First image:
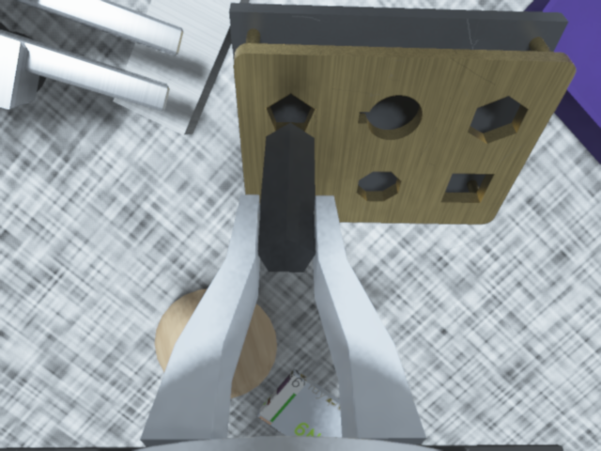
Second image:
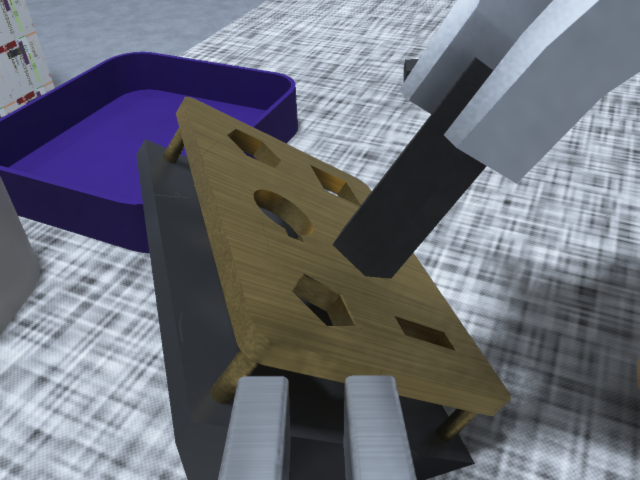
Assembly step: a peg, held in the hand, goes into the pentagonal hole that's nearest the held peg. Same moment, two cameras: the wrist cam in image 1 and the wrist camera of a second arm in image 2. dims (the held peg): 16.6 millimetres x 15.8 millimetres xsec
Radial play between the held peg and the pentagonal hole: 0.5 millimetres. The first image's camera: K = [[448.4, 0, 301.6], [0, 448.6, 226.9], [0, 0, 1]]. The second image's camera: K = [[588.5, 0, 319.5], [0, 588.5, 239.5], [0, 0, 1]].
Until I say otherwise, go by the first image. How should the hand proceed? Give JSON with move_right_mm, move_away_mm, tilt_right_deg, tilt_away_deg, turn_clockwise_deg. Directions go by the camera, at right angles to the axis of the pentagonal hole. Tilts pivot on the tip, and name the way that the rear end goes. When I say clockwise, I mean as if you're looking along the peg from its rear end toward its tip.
{"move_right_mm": 0.0, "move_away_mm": -0.2, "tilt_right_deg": 1, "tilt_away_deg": 0, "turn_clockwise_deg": 0}
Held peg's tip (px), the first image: [290, 143]
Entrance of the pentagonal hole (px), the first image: [290, 116]
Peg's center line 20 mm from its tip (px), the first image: [288, 184]
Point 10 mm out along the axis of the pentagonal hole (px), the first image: [290, 133]
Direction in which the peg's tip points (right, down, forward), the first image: [0.01, -0.77, 0.63]
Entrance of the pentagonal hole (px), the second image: [324, 301]
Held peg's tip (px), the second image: [361, 256]
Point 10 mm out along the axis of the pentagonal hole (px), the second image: [348, 271]
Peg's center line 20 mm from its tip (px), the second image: [414, 189]
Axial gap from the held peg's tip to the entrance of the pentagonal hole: 15.0 mm
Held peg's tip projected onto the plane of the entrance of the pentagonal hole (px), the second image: [325, 301]
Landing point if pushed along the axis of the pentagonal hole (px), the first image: [290, 116]
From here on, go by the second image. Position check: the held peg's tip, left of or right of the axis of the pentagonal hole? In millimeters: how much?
0.2 mm right
